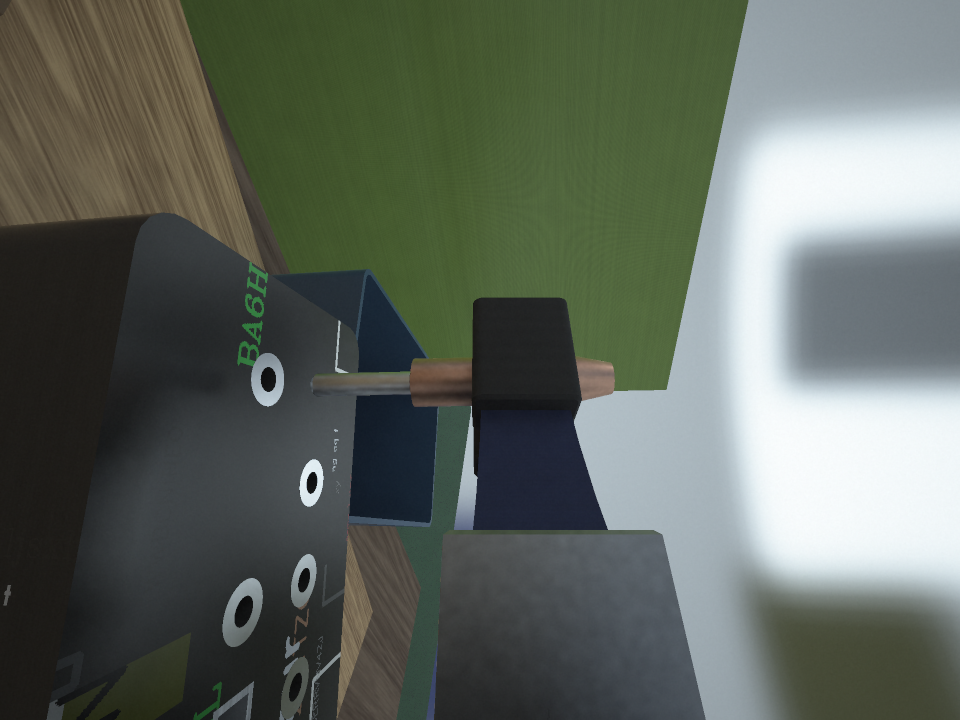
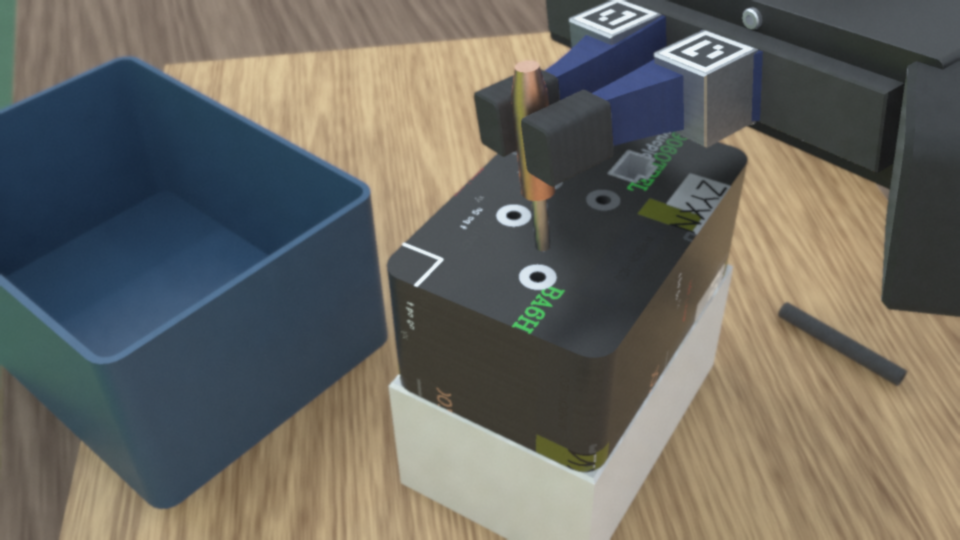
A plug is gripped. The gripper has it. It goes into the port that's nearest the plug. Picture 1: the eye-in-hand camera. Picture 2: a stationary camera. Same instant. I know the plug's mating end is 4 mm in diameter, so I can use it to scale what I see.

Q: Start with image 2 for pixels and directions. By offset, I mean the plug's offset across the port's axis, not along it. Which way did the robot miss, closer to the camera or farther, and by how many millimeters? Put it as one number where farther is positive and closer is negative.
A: +0.9 mm
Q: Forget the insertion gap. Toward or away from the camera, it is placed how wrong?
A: Too far away from the camera
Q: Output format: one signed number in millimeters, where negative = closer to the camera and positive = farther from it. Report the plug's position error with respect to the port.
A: 0.9
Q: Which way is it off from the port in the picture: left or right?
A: Right
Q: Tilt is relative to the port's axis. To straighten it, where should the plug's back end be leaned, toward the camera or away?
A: It should be leaned toward the camera.
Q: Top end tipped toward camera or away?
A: away
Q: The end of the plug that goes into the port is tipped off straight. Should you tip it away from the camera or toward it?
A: away
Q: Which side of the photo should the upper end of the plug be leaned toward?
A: The right.
